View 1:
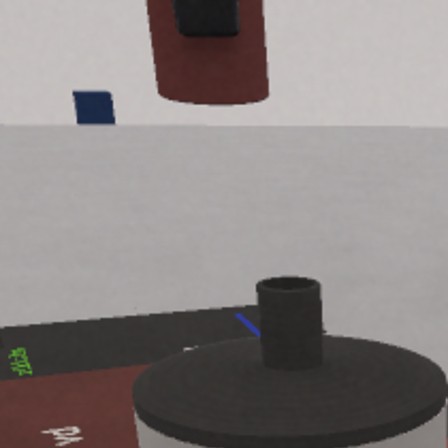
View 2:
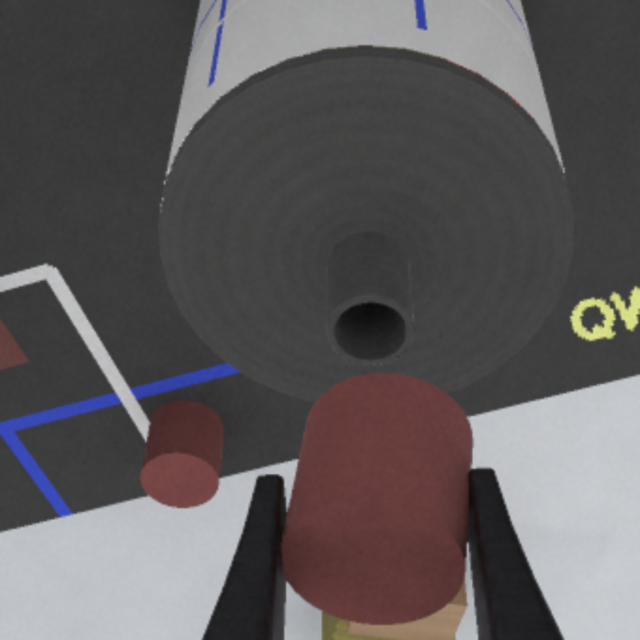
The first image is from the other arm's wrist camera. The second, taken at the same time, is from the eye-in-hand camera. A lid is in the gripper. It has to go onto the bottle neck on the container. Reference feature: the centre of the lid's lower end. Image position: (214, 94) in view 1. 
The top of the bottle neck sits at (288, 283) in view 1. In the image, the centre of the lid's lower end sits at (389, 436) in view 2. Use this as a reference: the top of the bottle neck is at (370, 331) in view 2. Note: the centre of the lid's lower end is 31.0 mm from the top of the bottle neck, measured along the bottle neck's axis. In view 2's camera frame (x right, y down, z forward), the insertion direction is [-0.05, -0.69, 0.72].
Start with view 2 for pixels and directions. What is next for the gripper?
Swing the lid's tail end 7 degrees right, pivoting on its leading end. Shift the lid 2 mm left and 10 mm to the far side. Then slide it straight on.
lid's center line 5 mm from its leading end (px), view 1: (211, 61)
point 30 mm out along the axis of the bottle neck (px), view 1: (277, 104)
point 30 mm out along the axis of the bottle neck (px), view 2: (375, 496)
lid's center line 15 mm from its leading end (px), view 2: (375, 540)
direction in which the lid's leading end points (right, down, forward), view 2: [0.07, -0.69, 0.72]
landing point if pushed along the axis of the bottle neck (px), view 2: (382, 267)
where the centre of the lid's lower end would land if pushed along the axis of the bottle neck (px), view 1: (231, 281)
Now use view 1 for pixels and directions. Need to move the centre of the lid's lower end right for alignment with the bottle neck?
yes
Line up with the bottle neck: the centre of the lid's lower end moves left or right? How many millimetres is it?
right, 10 mm
